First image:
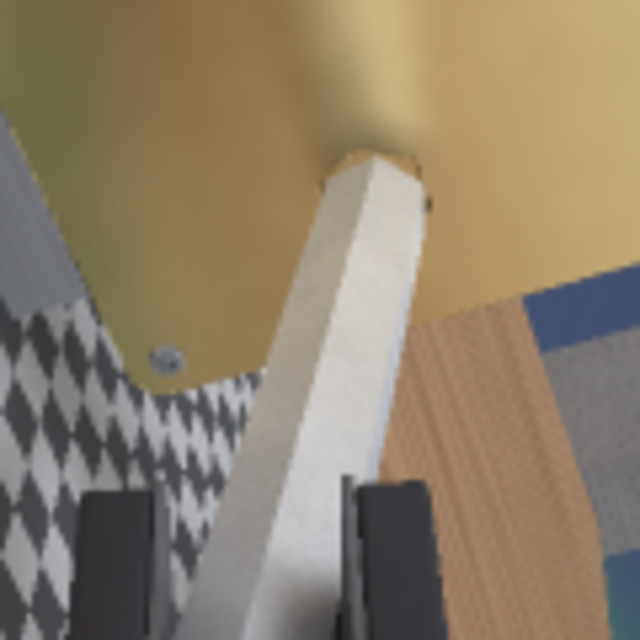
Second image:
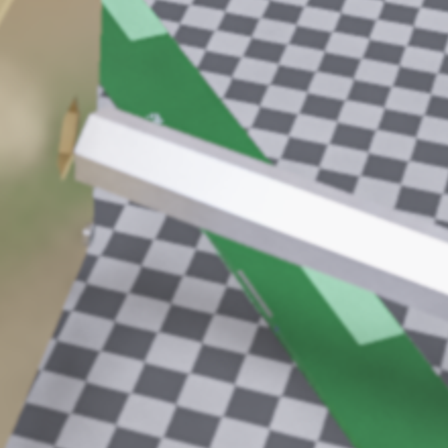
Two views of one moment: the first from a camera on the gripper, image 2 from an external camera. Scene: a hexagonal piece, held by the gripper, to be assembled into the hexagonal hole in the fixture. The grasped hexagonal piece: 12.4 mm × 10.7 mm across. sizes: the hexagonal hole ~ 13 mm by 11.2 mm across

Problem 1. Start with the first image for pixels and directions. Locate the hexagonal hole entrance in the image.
(373, 197)
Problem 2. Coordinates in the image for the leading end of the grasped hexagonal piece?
(375, 208)
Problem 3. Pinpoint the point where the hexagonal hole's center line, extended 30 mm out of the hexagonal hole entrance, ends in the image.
(377, 367)
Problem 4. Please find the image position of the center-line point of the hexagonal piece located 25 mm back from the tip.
(349, 307)
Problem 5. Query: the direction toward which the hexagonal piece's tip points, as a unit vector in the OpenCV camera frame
[0.13, -0.20, 0.97]
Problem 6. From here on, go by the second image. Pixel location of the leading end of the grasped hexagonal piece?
(91, 142)
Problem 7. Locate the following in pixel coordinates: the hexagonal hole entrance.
(69, 137)
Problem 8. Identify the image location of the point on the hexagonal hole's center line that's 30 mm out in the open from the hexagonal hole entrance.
(259, 171)
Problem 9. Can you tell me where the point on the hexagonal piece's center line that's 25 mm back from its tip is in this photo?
(239, 197)
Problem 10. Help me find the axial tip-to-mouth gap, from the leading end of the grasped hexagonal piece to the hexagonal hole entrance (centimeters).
0.38 cm
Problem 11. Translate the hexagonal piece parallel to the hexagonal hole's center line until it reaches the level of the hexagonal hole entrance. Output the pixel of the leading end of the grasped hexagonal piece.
(67, 138)
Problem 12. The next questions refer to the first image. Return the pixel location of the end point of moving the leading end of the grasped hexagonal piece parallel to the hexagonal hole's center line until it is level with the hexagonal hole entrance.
(375, 189)
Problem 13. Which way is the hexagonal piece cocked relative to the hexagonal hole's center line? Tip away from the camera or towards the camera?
away
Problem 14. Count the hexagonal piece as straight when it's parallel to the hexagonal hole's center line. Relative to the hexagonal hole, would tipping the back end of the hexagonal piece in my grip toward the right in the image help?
Yes
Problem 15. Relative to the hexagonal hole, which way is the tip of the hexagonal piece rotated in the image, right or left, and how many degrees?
Right, 6 degrees
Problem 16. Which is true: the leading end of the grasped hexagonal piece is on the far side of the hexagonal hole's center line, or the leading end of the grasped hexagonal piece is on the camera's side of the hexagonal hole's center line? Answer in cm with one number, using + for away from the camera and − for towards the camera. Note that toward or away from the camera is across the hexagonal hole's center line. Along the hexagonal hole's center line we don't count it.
-0.11
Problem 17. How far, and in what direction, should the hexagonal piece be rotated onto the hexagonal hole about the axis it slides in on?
20 degrees counterclockwise
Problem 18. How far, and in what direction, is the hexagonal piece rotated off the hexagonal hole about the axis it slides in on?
20 degrees clockwise
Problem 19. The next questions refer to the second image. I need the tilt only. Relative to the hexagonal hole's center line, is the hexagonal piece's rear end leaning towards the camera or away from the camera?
towards
